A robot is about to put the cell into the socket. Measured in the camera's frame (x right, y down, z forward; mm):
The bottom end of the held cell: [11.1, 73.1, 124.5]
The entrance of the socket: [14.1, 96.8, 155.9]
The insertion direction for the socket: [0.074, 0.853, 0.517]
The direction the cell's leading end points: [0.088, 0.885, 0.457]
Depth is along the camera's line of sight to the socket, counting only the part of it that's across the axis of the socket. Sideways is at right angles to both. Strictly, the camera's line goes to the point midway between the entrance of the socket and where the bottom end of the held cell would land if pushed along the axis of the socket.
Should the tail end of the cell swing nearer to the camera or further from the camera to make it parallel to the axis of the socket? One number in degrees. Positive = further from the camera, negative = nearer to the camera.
-4
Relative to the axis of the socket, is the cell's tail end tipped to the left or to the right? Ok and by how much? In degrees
left, 1°
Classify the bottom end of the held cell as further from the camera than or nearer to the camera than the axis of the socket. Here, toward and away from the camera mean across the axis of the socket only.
nearer
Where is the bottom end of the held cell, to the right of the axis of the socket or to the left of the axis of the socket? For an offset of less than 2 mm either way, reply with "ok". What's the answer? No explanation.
ok
